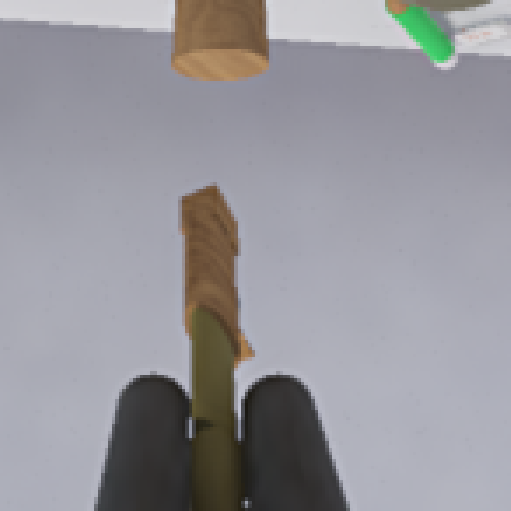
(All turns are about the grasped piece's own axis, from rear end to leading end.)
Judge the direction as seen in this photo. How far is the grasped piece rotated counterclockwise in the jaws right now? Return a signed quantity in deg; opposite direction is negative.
26
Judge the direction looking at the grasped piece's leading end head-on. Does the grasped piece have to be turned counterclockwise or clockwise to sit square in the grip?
Counterclockwise
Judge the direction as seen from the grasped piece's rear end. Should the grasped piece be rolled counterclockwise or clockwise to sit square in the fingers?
Clockwise
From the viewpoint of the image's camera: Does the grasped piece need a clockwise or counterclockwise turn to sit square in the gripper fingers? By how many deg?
26° clockwise
